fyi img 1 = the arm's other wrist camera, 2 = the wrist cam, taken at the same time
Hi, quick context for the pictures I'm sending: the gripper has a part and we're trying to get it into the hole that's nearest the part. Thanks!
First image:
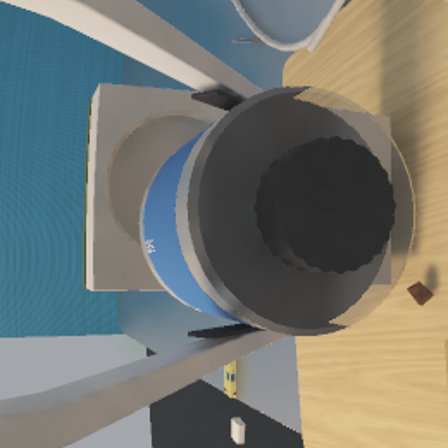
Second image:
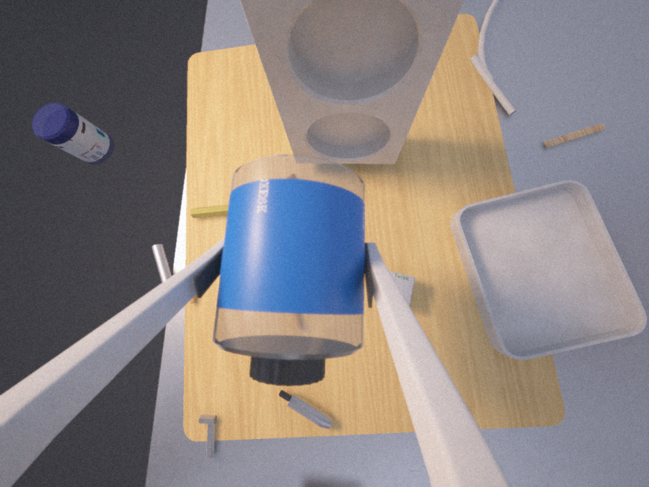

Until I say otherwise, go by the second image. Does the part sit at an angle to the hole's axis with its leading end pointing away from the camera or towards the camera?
Away
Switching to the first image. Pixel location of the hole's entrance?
(180, 184)
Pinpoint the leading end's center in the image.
(225, 225)
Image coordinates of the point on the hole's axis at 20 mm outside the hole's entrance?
(191, 179)
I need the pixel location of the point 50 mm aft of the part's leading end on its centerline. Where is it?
(279, 215)
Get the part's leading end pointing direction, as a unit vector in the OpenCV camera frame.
[-0.49, 0.01, 0.87]
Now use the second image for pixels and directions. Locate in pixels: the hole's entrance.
(351, 59)
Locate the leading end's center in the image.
(299, 186)
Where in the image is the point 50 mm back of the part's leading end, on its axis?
(292, 290)
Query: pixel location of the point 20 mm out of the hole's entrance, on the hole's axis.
(350, 93)
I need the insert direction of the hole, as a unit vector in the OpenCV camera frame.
[0.05, -0.98, 0.18]
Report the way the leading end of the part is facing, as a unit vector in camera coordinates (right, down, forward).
[0.05, -0.98, 0.21]
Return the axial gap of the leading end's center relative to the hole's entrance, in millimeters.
72.4 mm
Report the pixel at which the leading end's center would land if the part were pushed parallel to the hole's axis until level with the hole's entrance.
(308, 57)
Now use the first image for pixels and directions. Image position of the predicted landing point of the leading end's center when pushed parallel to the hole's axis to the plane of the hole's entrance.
(175, 233)
